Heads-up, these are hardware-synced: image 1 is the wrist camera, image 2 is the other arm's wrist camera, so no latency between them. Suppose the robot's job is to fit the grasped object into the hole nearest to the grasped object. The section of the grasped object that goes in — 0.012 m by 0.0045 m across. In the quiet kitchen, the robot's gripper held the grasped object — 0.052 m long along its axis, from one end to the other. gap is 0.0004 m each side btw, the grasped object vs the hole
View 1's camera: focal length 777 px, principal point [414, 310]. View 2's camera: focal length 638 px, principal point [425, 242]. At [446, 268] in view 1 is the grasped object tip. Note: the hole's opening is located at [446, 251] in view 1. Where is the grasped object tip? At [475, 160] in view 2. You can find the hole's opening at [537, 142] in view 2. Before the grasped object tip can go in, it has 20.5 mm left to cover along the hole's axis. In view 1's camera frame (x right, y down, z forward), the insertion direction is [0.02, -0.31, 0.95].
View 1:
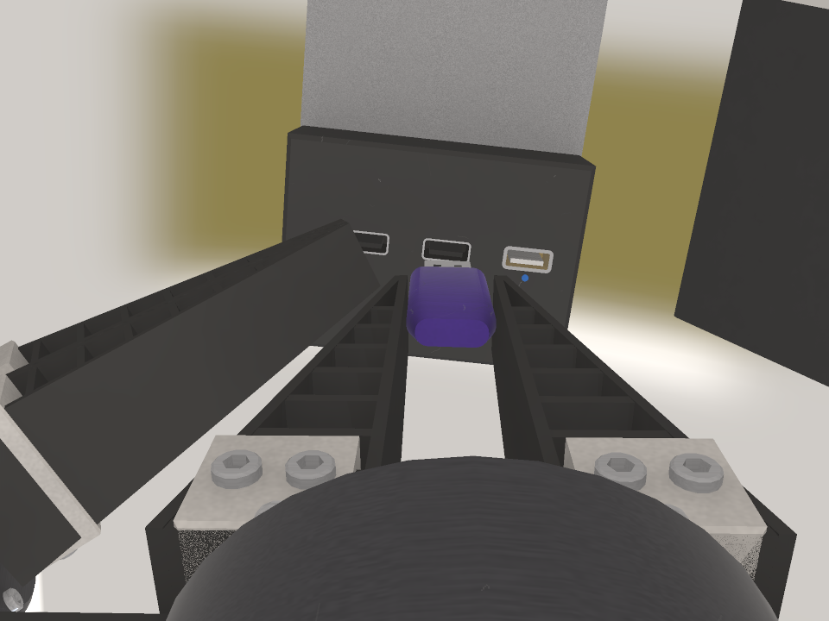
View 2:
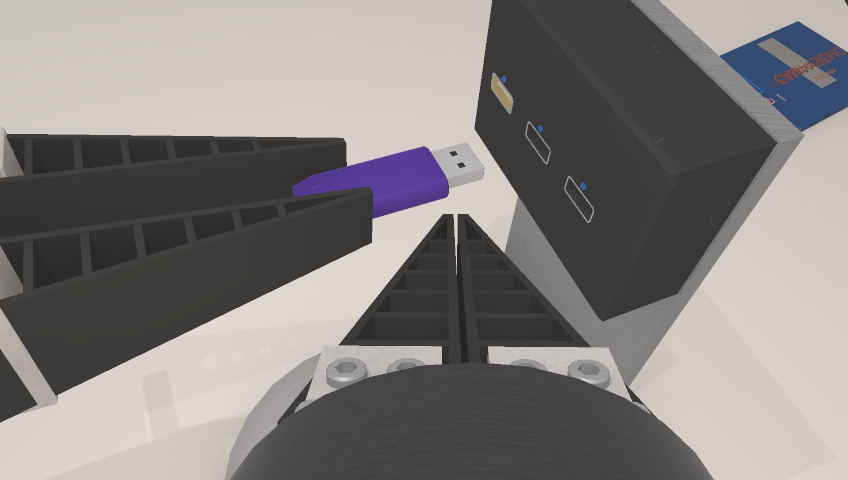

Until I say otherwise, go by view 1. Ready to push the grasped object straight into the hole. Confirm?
No. Roll the grasped object 5 degrees clockwise, as seen from its rear end. Then slide it straight in.
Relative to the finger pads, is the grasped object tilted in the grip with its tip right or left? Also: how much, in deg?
0 degrees
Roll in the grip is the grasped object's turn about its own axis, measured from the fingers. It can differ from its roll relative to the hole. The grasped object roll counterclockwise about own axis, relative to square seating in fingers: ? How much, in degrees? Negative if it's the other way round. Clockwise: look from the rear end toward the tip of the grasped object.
-2
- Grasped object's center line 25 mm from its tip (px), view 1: [449, 295]
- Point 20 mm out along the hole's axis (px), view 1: [447, 268]
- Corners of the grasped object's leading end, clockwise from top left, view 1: [424, 259], [470, 261], [469, 277], [423, 276]
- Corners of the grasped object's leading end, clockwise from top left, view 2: [466, 141], [484, 167], [483, 179], [465, 153]
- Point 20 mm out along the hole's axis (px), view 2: [476, 159]
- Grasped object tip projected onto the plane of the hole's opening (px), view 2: [537, 143]
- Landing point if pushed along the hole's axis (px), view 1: [445, 250]
